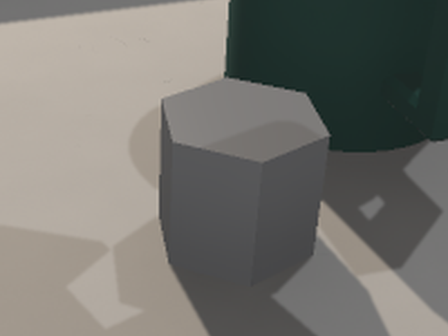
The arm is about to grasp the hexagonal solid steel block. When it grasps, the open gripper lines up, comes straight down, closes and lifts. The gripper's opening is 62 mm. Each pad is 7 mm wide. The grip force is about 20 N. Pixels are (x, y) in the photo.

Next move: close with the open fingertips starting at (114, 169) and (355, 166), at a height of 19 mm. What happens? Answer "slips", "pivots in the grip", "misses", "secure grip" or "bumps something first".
secure grip
